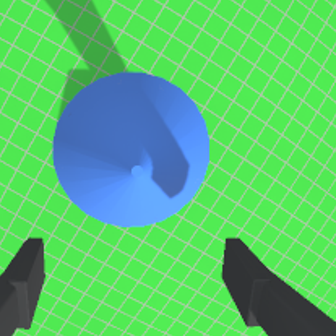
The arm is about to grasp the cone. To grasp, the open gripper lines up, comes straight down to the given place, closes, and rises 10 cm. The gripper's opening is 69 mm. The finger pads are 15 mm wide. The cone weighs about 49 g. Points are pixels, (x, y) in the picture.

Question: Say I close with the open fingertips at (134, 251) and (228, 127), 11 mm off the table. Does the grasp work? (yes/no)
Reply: no
